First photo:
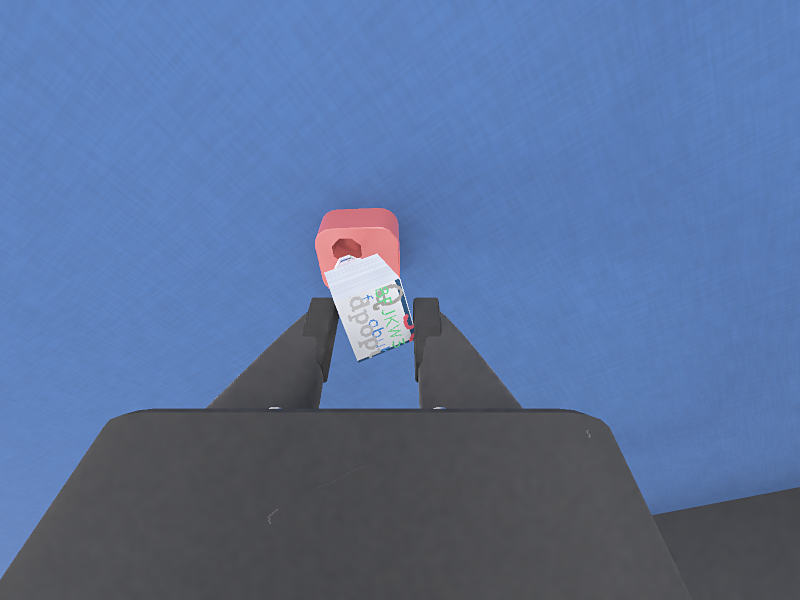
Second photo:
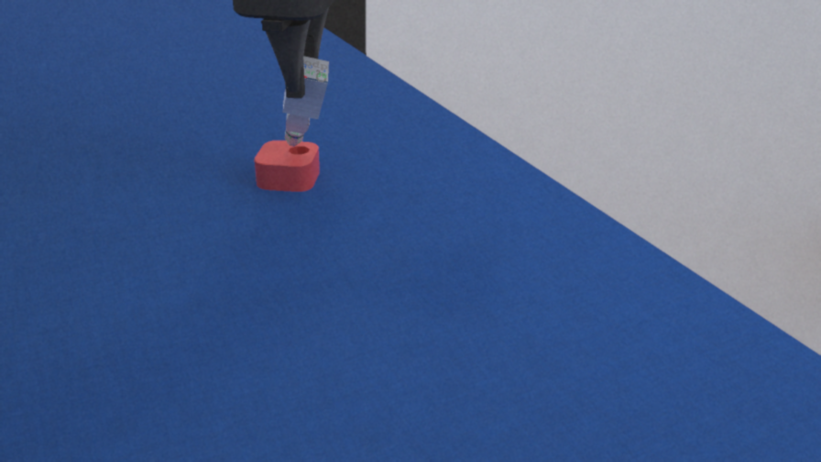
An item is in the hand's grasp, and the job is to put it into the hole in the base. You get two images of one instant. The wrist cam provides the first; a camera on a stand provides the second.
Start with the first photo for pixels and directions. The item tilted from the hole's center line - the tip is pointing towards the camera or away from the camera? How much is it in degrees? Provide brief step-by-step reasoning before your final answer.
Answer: Tip at (346, 264)
50 mm back along its center line: (368, 303)
If it were straight, that would be at (331, 341)
The difference has a component of 35.7 px towards the camera
At about 1.92 px/mm, that's 35.7 / 1.92 = 18.6 mm
Its tail end leans asin(18.6 / 50) = 22° that way, so its tip points away from the camera
Answer: Away, 22°
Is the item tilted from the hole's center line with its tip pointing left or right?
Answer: Left
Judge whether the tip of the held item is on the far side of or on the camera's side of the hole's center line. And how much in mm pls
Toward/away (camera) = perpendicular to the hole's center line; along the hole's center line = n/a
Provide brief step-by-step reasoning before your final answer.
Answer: The first photo: tip at (346, 264), hole at (347, 250)
The second photo: tip at (292, 142), hole at (299, 150)
Let g be the gap along the axis, d the offset away from the first photo's camera, and s the offset to the right in the first photo
s ≈ 1.0 mm
In the first photo it looks 6.6 mm out along the axis: 0.56 g + 0.83 d = 6.6
In the second photo it looks 5.3 mm out along the axis: 0.91 g + 0.21 d - 0.35 s = 5.3
Solving: g = 5.2 mm, d = 4.5 mm
Answer: Far side, 4.5 mm
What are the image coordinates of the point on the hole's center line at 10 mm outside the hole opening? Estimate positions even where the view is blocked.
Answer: (344, 262)
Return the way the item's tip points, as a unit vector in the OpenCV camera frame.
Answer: [-0.29, -0.36, 0.89]
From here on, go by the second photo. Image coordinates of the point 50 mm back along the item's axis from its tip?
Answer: (305, 87)
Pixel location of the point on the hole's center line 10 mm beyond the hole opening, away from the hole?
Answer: (298, 136)
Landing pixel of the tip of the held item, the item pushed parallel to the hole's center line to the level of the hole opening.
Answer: (292, 149)
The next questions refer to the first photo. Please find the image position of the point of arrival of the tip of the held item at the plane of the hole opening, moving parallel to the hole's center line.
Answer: (347, 258)
